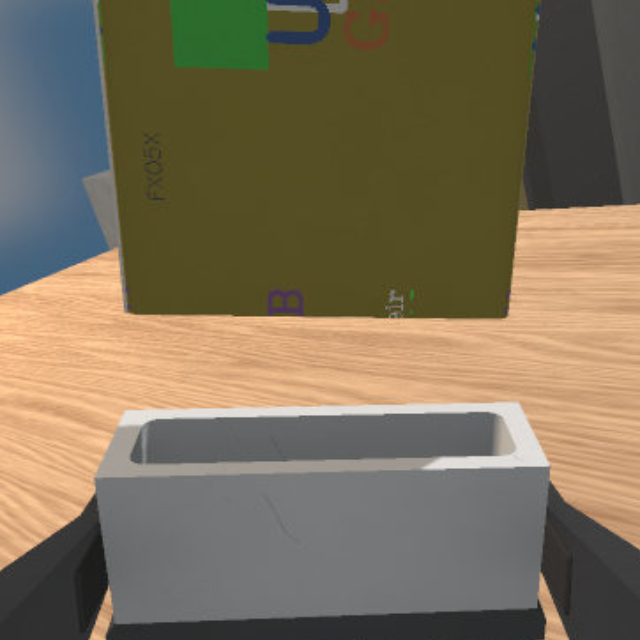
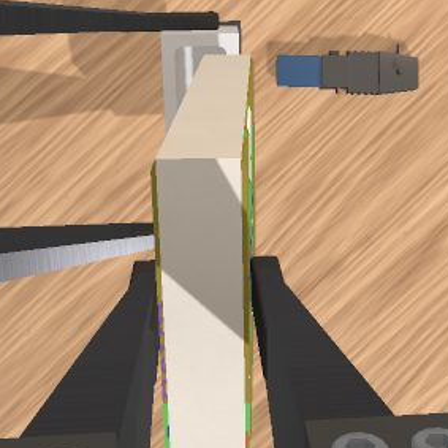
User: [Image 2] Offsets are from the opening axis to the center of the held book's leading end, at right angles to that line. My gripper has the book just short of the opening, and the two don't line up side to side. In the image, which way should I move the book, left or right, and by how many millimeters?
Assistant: Left, 9.2 mm
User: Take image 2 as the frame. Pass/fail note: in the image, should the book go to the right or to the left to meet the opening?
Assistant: To the left
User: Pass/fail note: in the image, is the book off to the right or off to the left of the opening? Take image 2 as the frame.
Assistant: Off to the right
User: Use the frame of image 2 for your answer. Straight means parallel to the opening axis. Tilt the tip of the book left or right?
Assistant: Left
